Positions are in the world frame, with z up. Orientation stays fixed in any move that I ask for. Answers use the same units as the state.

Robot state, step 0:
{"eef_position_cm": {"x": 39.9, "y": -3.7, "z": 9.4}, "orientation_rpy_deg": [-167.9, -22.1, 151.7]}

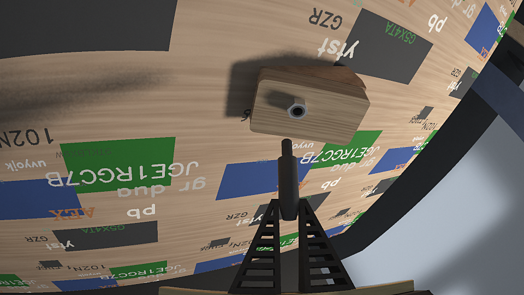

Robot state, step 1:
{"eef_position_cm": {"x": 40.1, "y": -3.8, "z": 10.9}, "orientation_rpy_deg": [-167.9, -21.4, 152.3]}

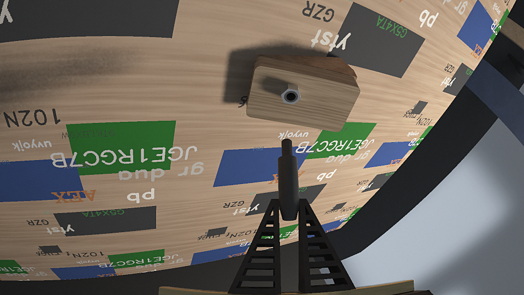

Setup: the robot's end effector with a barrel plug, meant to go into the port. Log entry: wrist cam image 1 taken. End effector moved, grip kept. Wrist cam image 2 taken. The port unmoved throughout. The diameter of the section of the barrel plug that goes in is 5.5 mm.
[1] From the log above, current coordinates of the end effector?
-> {"x": 40.1, "y": -3.8, "z": 10.9}
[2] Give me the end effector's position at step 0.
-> {"x": 39.9, "y": -3.7, "z": 9.4}
